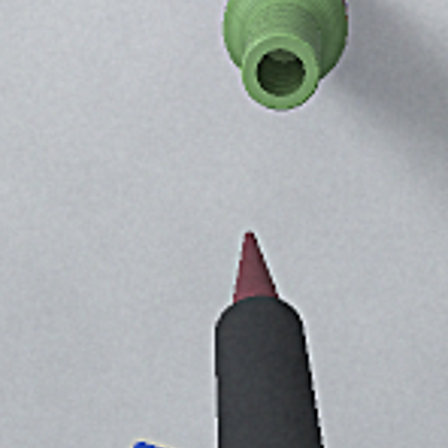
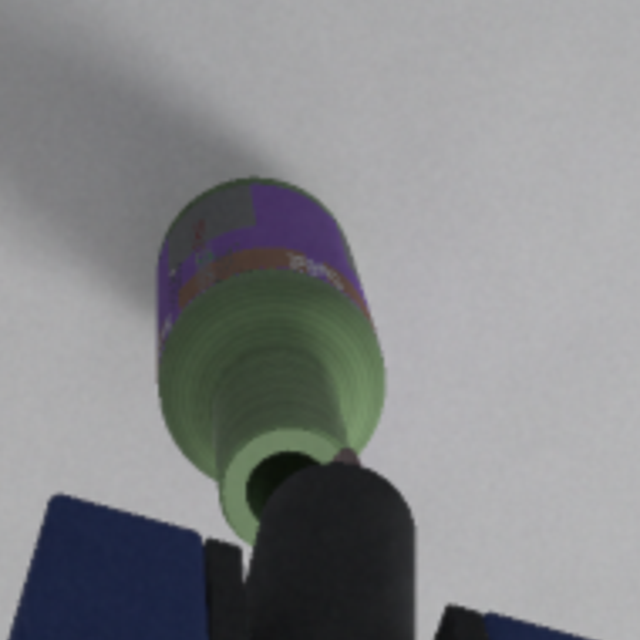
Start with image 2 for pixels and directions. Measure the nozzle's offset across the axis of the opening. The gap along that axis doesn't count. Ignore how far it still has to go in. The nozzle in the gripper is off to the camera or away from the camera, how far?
To the camera, 13.6 mm.
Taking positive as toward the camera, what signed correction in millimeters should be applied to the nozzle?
-13.6 mm
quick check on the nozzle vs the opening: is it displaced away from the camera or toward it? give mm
toward the camera, 13.6 mm
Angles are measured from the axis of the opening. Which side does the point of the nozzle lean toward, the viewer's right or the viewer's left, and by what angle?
The viewer's right, 5°
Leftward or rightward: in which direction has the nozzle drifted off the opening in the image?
Rightward
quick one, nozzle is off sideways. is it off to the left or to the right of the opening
to the right
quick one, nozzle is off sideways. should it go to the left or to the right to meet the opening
to the left
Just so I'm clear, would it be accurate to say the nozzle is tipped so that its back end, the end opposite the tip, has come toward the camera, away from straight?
Yes
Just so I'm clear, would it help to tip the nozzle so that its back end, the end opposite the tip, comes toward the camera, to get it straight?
No
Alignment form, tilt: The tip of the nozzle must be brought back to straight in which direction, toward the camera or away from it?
The tip must be brought back 7° toward the camera.
